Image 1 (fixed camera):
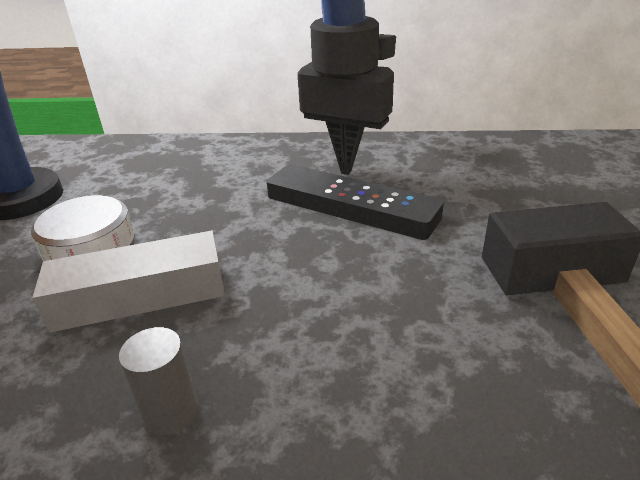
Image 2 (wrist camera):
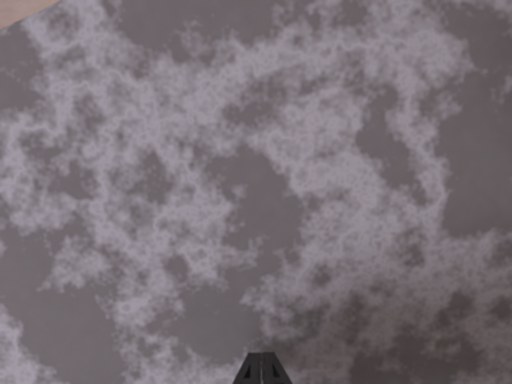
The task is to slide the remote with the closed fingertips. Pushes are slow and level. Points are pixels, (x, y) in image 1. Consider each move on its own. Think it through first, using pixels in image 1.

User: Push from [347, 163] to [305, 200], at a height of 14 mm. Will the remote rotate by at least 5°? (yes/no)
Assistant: Center of mass: [350, 198]
Looking along the push, its line passes 37 mm right of the center of mass.
Pushing on the right turns it counterclockwise.
Answer: yes

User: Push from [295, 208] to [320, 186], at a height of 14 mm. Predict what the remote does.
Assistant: Center of mass: [350, 198]
Looking along the push, its line passes 37 mm left of the center of mass.
Pushing on the left turns it clockwise.
Answer: It slides, and turns clockwise by about 15° (seen from above).

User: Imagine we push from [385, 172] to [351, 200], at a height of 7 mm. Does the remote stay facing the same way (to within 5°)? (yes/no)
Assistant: Center of mass: [350, 198]
The line of the push goes through the center of mass.
That leaves almost no lever to turn it.
Answer: yes

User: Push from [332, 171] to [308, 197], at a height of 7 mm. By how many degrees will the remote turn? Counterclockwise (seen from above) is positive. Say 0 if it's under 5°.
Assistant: Center of mass: [350, 198]
Looking along the push, its line passes 45 mm right of the center of mass.
Pushing on the right turns it counterclockwise.
Answer: 23

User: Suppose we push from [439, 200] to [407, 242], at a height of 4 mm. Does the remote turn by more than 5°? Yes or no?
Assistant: Center of mass: [350, 198]
Looking along the push, its line passes 80 mm left of the center of mass.
Pushing on the left turns it clockwise.
Answer: Yes
